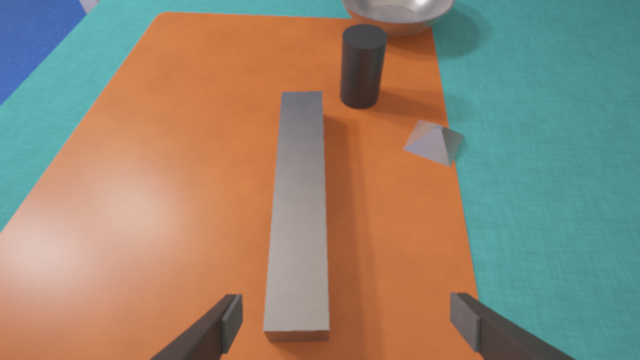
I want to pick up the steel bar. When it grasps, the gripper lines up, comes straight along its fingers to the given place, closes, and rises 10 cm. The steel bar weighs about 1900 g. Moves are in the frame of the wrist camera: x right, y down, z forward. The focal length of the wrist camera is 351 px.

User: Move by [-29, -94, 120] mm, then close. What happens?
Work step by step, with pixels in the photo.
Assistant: Open fingertips: [240, 136] and [358, 135]
Their height above the table: 42 mm
Way in: clear.
Between the pads: nothing. They close 11 mm short of it.
Answer: The fingers miss it, and close on air.
